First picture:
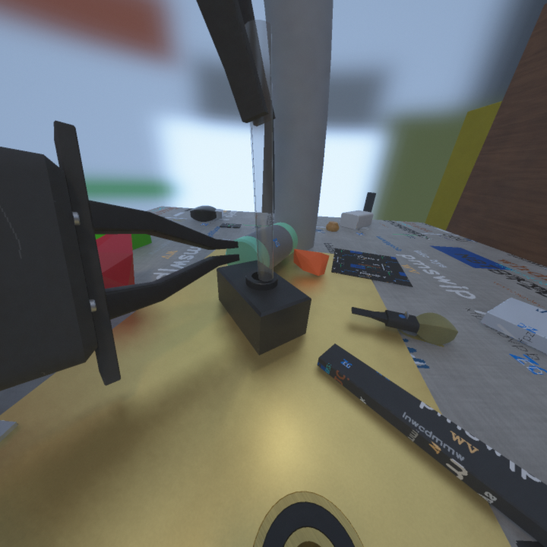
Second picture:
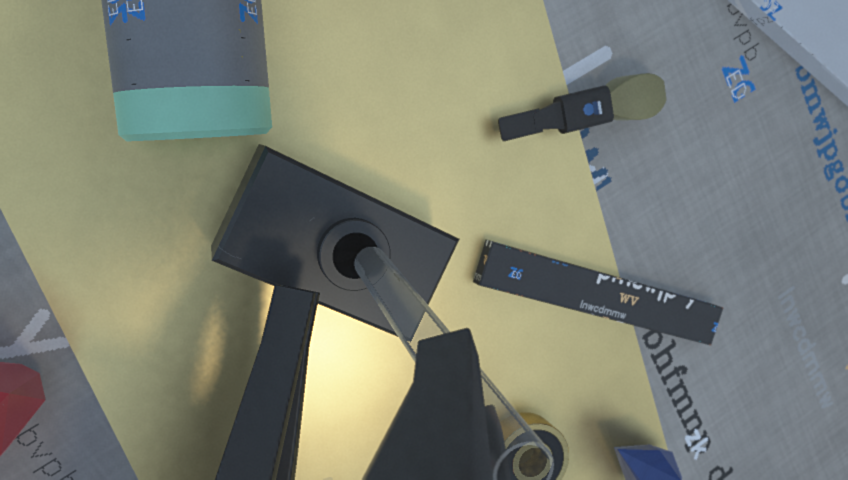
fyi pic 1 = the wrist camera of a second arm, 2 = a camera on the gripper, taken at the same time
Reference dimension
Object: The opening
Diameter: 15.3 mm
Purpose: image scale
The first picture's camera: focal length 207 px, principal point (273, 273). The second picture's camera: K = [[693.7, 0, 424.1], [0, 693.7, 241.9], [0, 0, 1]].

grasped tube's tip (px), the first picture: (265, 277)
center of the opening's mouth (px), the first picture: (262, 275)
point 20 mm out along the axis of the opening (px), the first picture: (263, 250)
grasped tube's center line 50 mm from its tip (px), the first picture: (263, 204)
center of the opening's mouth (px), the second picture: (355, 255)
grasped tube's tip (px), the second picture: (371, 262)
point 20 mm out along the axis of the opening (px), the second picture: (369, 267)
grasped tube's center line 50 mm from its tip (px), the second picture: (411, 318)
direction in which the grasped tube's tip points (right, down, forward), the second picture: [-0.28, -0.26, 0.92]
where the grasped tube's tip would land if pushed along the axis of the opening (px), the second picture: (370, 262)
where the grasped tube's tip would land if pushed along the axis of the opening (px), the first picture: (265, 279)
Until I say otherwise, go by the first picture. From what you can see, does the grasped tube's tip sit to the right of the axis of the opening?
yes
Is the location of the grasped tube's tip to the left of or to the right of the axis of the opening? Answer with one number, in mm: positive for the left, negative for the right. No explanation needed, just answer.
-2.8
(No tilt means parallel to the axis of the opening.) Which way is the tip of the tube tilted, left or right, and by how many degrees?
Right, 4 degrees
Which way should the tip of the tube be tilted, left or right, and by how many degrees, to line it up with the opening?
Left, 4 degrees
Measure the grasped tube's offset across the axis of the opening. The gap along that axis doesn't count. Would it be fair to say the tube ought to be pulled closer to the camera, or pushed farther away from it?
pushed
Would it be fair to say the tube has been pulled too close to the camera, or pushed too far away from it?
pulled
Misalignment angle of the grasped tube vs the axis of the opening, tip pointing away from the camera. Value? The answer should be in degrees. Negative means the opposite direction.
+5
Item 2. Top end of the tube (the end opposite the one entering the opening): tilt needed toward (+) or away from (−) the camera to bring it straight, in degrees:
-5°
